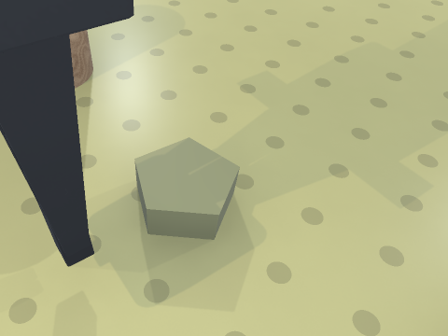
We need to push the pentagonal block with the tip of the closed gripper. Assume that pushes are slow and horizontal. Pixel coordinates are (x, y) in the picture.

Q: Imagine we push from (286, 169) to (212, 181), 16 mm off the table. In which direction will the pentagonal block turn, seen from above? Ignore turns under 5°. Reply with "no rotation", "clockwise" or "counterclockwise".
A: no rotation

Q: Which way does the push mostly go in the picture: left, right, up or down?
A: left
